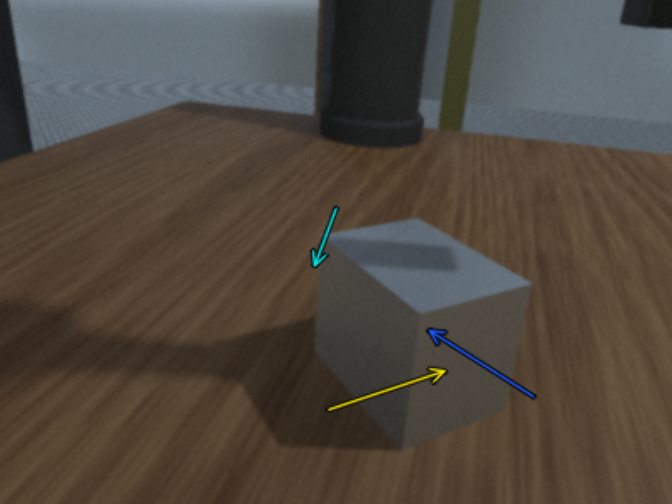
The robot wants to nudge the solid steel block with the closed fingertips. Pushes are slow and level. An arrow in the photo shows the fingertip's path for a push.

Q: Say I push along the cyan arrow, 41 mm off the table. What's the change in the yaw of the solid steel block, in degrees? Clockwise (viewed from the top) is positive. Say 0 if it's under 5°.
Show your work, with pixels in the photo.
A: The push goes from (336, 208) to (314, 265).
In the photo, it goes mostly down.
The center of mass is at (410, 321). Projected to the push's height, it's at (417, 269).
The push's line passes left of the center of mass.
Pushing down, left of the center of mass, turns it counterclockwise.
Answer: -35
